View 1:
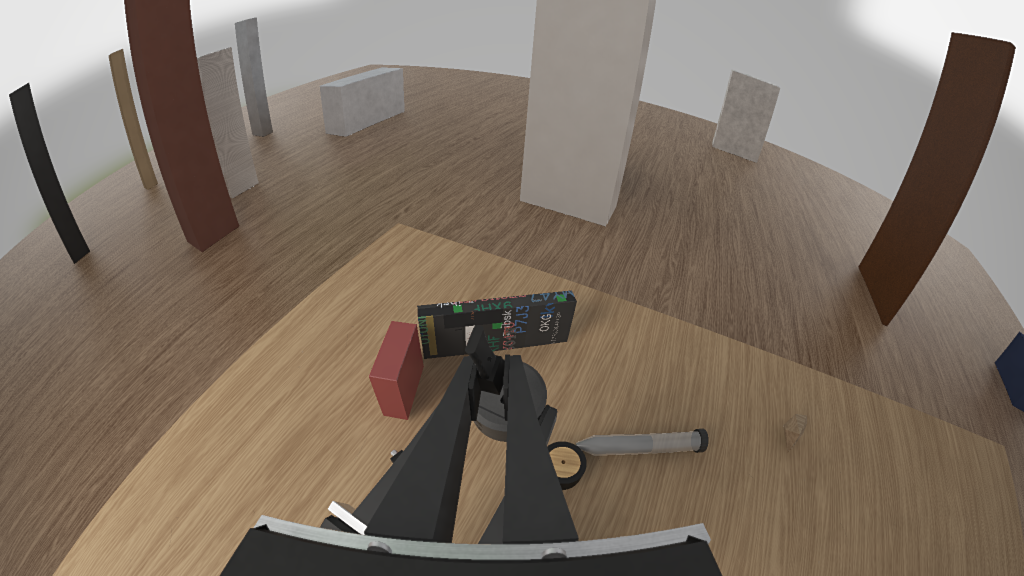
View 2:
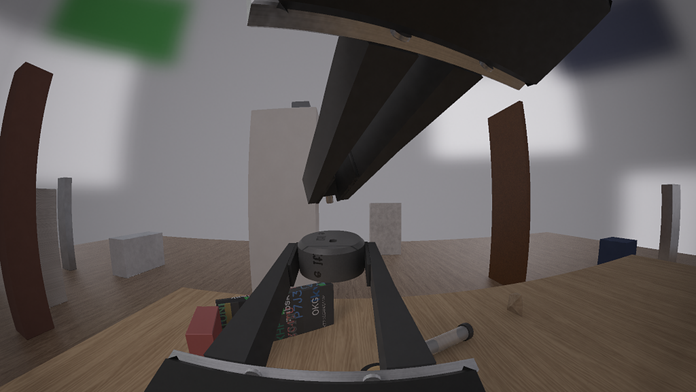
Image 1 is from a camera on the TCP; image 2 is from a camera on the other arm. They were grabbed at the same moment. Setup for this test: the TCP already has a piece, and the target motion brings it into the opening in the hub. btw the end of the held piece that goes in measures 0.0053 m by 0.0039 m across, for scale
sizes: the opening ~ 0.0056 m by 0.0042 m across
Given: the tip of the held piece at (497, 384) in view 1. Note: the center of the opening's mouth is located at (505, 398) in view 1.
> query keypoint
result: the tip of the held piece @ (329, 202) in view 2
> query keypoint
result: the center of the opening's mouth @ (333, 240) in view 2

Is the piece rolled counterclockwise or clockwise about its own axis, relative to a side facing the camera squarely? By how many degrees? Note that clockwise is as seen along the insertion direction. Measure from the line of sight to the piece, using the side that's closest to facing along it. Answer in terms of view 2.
Can't tell exactly from this view: somewhere between 36° clockwise and 12° counterclockwise. I'd look again from closer, or from another side.
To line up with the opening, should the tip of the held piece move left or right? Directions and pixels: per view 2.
right
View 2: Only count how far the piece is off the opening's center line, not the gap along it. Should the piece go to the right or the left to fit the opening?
It should go to the right.
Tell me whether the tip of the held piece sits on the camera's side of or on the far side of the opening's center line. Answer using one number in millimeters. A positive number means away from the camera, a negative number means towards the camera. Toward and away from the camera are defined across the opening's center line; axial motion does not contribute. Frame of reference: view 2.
-4.2
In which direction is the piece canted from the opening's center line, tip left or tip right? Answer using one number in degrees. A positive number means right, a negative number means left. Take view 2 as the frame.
5
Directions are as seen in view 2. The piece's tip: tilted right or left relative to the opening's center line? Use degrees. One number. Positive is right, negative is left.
5
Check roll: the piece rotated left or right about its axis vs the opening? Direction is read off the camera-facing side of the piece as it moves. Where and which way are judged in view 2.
right
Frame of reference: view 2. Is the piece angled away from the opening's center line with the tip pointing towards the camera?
no
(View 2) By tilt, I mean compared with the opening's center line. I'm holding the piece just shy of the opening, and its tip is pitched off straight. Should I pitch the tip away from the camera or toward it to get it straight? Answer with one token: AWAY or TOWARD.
TOWARD
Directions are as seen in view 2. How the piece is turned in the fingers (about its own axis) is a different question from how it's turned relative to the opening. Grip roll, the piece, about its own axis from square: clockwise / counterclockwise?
clockwise
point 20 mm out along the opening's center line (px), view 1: (503, 380)
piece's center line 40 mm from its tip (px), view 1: (474, 340)
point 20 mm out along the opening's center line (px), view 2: (331, 206)
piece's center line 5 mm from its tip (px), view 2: (328, 193)
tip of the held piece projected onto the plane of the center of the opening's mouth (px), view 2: (331, 243)
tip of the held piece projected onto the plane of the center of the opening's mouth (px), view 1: (500, 405)
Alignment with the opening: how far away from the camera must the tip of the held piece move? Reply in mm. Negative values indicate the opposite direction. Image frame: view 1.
3.2
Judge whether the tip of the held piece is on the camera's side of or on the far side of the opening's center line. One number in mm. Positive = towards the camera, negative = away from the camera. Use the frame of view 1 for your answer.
3.2
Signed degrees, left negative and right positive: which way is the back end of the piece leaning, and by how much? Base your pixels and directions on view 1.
-8°
